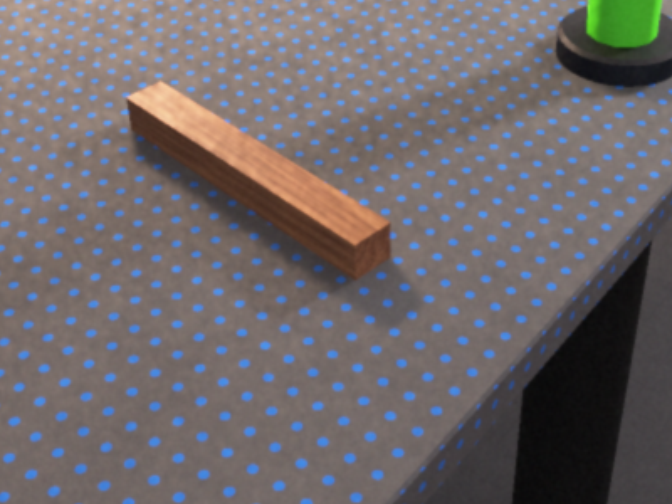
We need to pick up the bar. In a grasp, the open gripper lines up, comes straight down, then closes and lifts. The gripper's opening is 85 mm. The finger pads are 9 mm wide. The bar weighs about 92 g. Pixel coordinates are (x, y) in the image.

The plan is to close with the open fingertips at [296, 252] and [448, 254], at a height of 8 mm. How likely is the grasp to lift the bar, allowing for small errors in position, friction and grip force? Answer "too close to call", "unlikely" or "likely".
unlikely
